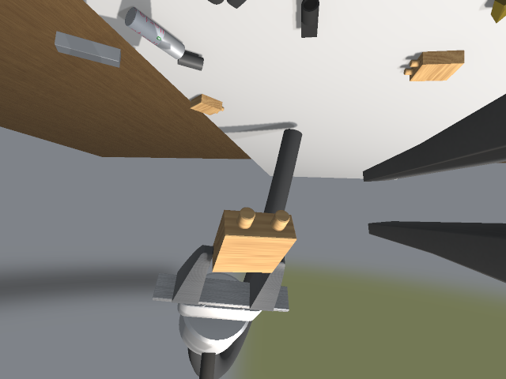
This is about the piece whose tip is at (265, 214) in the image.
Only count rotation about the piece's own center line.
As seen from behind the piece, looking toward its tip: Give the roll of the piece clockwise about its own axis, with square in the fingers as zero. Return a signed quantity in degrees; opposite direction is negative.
5.9
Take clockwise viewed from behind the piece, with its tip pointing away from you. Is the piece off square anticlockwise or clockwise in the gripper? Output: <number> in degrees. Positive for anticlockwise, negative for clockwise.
-5.9
